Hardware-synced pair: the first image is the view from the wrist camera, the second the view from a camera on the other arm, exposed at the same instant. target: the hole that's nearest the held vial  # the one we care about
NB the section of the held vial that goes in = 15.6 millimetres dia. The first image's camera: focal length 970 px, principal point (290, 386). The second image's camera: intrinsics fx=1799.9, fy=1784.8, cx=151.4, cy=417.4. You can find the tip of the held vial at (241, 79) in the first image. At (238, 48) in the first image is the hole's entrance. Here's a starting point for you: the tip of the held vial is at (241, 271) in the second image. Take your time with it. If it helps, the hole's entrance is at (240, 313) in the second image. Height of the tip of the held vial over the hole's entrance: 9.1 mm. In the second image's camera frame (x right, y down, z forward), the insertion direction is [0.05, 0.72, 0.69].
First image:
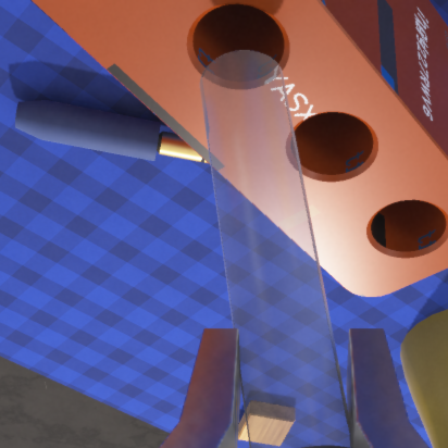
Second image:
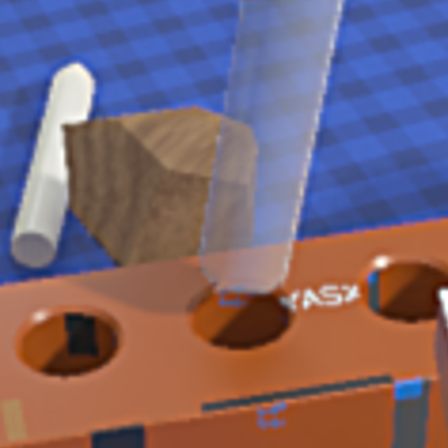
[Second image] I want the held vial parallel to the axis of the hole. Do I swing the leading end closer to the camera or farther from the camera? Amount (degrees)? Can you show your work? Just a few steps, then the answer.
If it were straight, the held vial would be seen about 51° from end-on
It's seen about 57° from end-on
Its rear end leans 57 - 51 = 6° farther from the camera, so its leading end points closer to the camera
Final answer: farther, 6 deg
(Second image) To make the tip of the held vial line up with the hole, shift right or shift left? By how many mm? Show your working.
Leading end at (241, 271), hole at (240, 313)
Gap along the axis ≈ 9.1 mm
Pushed straight in, it lands at (242, 310)
Its miss has a component of 2.1 px right
Scale that way ≈ 5.62 px/mm
Offset = 2.1 / 5.62 = 0.4 mm
Final answer: left, 0.4 mm
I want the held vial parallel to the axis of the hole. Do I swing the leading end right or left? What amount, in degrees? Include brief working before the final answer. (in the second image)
Leading end at (241, 271)
50 mm back along its center line: (289, 12)
If it were straight, that would be at (235, 24)
The difference has a component of 55.2 px right
At about 6.4 px/mm, that's 55.2 / 6.4 = 8.6 mm
Its rear end leans asin(8.6 / 50) = 10° that way, so its leading end points left
Final answer: right, 10 deg
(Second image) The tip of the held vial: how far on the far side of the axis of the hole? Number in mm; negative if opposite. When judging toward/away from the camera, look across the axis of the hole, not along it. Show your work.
The second image: leading end at (241, 271), hole at (240, 313)
The first image: leading end at (241, 79), hole at (238, 48)
Let g be the gap along the axis, d the offset away from the second image's camera, and s the offset to the right in the second image
s ≈ 0.4 mm
In the second image it looks 7.4 mm out along the axis: 0.76 g + 0.65 d = 7.4
In the first image it looks 5.4 mm out along the axis: 0.6 g - 0.42 d + 0.68 s = 5.4
Solving: g = 9.1 mm, d = 0.8 mm
Final answer: +0.8
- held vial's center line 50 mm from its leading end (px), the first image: (278, 307)
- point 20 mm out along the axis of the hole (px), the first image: (233, 119)
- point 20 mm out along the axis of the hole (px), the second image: (238, 225)
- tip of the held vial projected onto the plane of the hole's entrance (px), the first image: (243, 47)
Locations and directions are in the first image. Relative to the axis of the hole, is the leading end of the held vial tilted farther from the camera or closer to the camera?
closer
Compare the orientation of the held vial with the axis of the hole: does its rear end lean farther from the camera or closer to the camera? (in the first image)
farther
